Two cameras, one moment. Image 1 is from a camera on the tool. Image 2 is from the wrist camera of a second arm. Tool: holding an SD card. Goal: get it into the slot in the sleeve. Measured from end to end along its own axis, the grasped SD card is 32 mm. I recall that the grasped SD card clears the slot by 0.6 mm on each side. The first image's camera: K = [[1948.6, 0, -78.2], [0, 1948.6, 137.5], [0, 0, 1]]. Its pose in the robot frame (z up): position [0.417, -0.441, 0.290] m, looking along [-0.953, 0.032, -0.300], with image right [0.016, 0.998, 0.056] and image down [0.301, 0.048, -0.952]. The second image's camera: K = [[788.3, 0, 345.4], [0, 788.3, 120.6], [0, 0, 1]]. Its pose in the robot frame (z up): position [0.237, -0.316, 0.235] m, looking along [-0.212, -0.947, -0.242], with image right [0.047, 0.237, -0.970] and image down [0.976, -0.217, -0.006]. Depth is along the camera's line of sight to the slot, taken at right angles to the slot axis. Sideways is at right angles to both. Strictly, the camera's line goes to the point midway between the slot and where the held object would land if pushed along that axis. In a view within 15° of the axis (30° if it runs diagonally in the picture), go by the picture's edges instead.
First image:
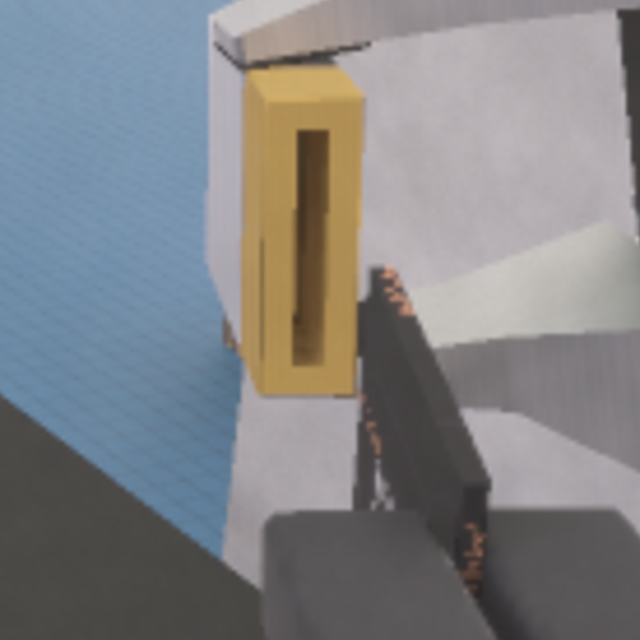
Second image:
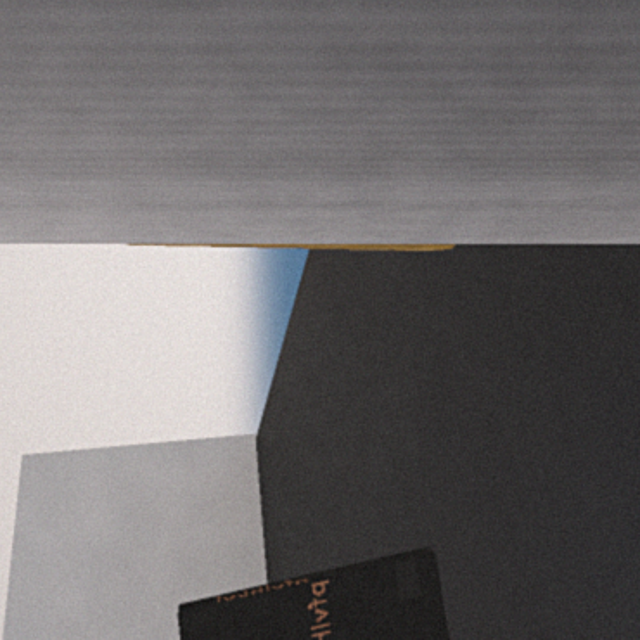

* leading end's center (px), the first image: [372, 388]
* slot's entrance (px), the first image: [310, 250]
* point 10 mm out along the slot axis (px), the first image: [328, 281]
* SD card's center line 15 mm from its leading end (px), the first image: [410, 487]
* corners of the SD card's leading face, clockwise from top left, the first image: [369, 266], [394, 266], [375, 504], [351, 504]
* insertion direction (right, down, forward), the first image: [0.02, -0.25, 0.97]
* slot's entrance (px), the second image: [285, 247]
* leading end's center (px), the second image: [309, 577]
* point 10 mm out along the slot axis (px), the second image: [282, 351]
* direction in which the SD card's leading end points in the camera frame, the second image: [-0.15, -0.97, 0.17]
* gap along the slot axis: 30.2 mm
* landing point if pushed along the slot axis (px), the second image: [316, 247]
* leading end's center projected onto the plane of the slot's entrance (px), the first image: [312, 278]

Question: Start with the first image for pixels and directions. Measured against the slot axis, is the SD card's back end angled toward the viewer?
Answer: no

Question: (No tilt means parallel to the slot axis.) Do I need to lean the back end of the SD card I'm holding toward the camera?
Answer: Yes.

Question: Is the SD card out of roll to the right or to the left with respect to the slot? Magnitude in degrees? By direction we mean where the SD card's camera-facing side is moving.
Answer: 0°

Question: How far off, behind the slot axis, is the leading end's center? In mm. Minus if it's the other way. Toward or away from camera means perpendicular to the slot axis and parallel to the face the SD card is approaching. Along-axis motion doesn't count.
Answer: +2.8

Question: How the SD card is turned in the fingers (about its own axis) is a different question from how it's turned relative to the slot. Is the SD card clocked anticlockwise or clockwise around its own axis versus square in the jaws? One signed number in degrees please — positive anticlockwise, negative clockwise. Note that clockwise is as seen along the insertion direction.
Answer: 0

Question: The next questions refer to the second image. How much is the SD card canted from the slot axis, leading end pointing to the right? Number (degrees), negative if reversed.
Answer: -10

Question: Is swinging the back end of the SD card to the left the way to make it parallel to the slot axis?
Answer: yes
